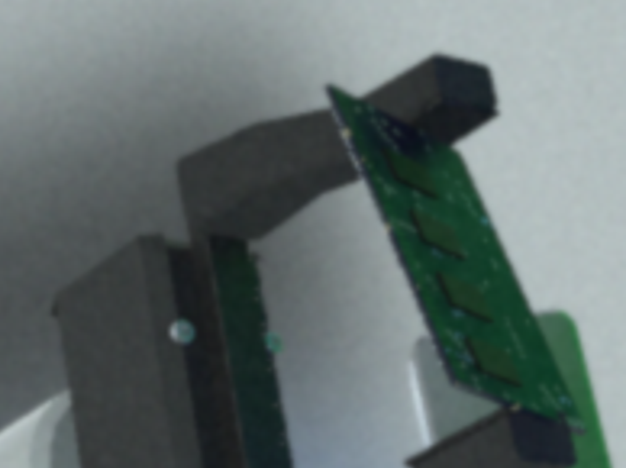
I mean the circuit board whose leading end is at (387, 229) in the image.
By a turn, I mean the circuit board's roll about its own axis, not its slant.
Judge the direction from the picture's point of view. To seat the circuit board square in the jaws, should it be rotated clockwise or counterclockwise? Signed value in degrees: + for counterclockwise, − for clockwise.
-12
